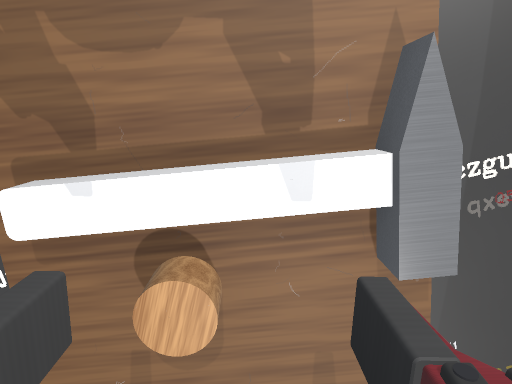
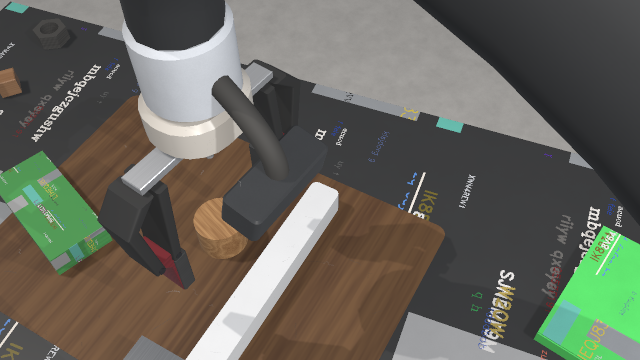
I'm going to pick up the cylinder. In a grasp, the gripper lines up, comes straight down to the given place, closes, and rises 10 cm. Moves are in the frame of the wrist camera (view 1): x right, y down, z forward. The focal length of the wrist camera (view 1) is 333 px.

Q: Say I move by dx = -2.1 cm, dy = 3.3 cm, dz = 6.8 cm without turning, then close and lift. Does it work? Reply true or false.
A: true

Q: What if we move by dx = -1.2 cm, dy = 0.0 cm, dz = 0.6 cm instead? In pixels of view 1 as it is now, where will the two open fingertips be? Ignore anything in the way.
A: (44, 302) and (315, 306)

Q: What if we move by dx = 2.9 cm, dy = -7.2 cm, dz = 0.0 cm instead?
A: (155, 91) and (436, 100)

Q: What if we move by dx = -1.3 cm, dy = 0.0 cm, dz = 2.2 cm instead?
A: (67, 289) and (305, 292)
